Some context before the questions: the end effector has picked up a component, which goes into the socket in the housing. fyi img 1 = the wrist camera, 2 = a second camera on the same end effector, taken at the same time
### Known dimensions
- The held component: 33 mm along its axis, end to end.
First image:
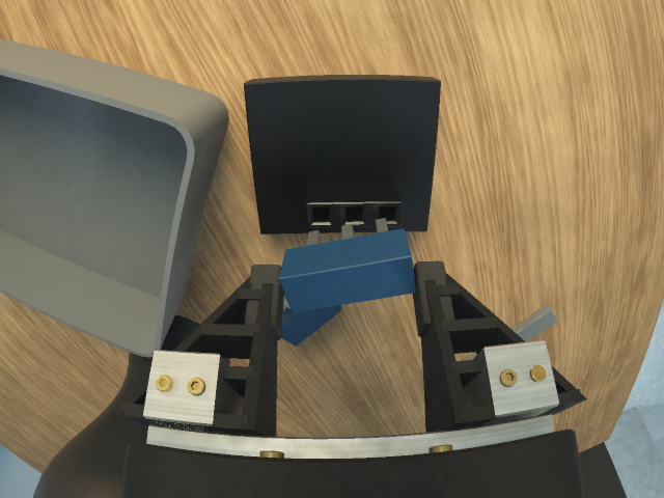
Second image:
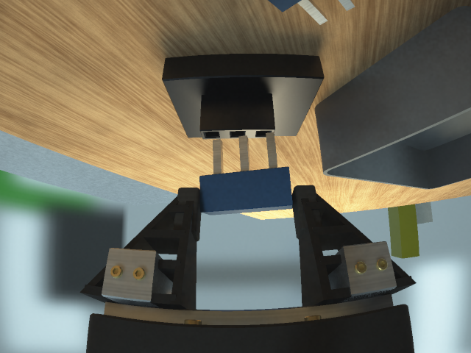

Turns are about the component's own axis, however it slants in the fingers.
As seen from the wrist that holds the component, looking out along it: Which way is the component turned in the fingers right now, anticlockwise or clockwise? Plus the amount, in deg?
12° anticlockwise
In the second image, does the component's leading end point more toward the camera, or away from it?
away
